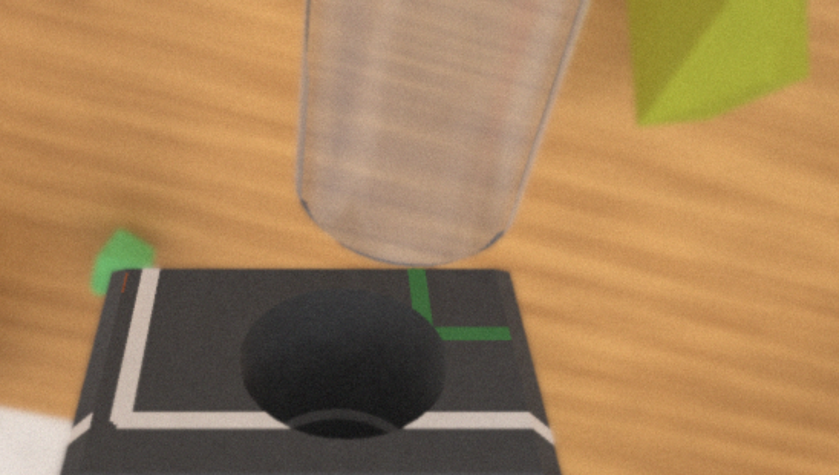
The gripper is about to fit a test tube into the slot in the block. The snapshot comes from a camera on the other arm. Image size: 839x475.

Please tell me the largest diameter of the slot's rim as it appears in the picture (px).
209 px
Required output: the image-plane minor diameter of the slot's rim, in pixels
150 px
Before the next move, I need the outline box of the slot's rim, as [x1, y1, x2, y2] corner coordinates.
[239, 289, 448, 438]
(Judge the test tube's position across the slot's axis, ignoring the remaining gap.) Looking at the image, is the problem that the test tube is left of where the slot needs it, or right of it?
It's right of it.
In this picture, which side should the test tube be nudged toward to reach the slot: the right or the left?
It should be nudged toward the left.
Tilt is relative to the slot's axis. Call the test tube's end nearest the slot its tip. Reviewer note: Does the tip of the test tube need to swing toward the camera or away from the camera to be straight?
The tip needs to swing 5.9° toward the camera.
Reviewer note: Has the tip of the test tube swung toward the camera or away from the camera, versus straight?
The tip has swung 5.9° away from the camera.
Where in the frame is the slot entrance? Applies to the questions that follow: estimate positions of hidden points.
[343, 357]
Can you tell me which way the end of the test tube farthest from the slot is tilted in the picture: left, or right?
Right
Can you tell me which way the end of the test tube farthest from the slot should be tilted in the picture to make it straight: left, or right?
Left
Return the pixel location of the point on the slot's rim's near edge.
[335, 439]
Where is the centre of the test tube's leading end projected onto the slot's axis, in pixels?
[349, 230]
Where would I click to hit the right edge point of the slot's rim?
[448, 364]
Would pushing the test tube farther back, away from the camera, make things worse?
Yes
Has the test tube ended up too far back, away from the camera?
Yes
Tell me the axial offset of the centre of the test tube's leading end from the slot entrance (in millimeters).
11.5 mm
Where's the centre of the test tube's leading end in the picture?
[404, 194]
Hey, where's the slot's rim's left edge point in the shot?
[240, 350]
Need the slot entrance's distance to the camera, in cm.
6.1 cm
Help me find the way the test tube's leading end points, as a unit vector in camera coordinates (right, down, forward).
[-0.06, 0.60, 0.79]
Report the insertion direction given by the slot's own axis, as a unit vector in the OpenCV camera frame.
[0.00, 0.69, 0.73]
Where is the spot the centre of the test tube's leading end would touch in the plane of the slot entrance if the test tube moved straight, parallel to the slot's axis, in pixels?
[392, 320]
